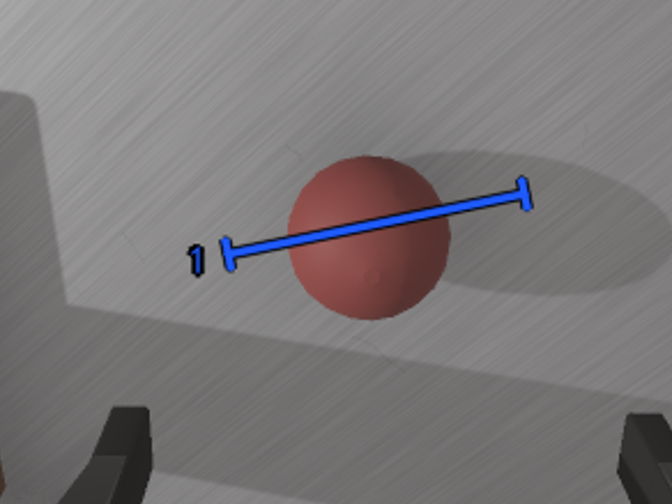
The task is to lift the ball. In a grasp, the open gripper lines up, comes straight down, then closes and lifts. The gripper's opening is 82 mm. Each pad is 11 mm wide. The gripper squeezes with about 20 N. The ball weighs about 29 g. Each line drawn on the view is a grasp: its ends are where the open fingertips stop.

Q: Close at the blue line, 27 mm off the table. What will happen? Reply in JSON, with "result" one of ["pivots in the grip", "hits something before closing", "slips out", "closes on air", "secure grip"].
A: {"result": "secure grip"}
